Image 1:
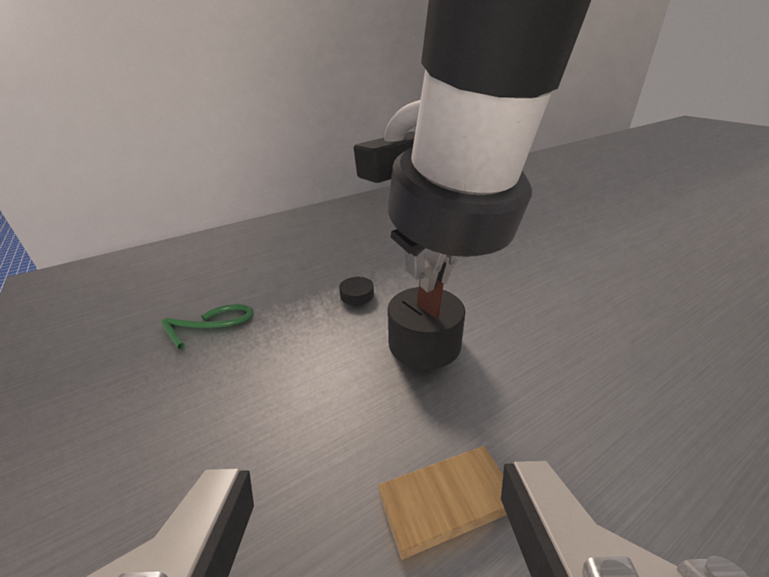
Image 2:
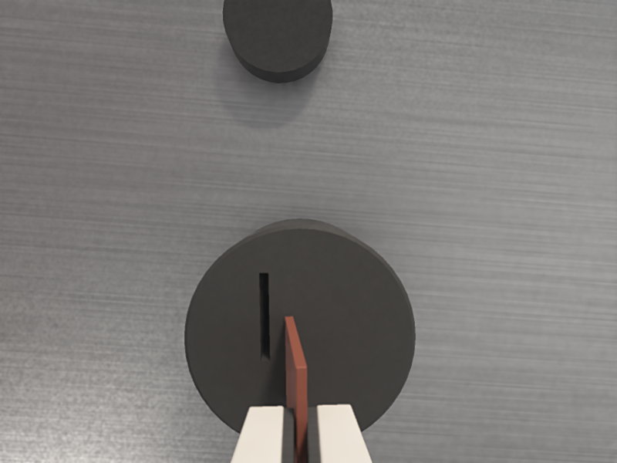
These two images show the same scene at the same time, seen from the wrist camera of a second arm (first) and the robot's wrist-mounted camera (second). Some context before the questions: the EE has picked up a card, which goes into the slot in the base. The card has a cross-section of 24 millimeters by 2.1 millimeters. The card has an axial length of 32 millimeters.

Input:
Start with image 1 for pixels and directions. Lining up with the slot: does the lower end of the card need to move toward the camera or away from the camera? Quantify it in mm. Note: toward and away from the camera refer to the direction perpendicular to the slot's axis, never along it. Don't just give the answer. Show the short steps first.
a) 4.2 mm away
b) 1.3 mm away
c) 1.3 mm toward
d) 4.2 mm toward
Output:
Image 1: leading end at (427, 311), slot at (411, 308)
Image 2: leading end at (289, 359), slot at (264, 317)
Let g be the gap along the axis, d the offset away from image 1's camera, and s the offset to the right in image 1
s ≈ 12.9 mm
In image 1 it looks -2.6 mm out along the axis: 0.8 g + 0.6 d - 0.02 s = -2.6
In image 2 it looks 9.0 mm out along the axis: 0.31 g - 0.86 d + 0.41 s = 9.0
Solving: g = 0.2 mm, d = -4.2 mm
Final answer: a

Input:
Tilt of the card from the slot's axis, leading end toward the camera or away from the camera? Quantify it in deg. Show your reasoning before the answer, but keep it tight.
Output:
Leading end at (427, 311)
10 mm back along its center line: (428, 301)
If it were straight, that would be at (427, 301)
The difference has a component of 0.5 px away from the camera
At about 0.74 px/mm, that's 0.5 / 0.74 = 0.7 mm
Its tail end leans asin(0.7 / 10) = 4° that way, so its leading end points toward the camera
Final answer: Toward, 4°

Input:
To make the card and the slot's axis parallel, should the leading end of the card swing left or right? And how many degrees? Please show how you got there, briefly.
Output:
Leading end at (427, 311)
10 mm back along its center line: (428, 301)
If it were straight, that would be at (427, 301)
The difference has a component of 0.9 px right
At about 1.26 px/mm, that's 0.9 / 1.26 = 0.7 mm
Its tail end leans asin(0.7 / 10) = 4° that way, so its leading end points left
Final answer: Right, 4°

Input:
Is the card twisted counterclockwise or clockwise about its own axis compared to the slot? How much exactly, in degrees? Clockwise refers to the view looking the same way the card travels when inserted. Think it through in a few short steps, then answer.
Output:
Across its leading end, its midline runs from (417, 304) to (437, 318)
Matched to the slot, that would run from (417, 304) to (437, 318)
So it's rolled about 0°
Final answer: 0°

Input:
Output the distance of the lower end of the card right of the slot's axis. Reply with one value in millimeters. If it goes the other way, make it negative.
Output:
+12.9

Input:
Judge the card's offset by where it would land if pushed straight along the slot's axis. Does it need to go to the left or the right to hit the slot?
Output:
left
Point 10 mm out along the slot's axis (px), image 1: (411, 298)
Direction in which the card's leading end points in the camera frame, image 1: [-0.05, 0.86, 0.51]
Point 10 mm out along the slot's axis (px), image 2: (261, 329)
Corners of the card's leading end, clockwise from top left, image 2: (285, 316), (292, 316), (293, 401), (286, 401)
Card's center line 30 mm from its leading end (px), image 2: (301, 422)
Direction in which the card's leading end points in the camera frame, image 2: [-0.12, -0.07, 0.99]
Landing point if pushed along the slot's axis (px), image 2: (289, 358)
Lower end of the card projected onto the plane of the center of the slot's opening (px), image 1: (427, 311)

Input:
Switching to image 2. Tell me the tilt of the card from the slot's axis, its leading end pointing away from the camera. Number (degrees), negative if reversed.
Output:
+1
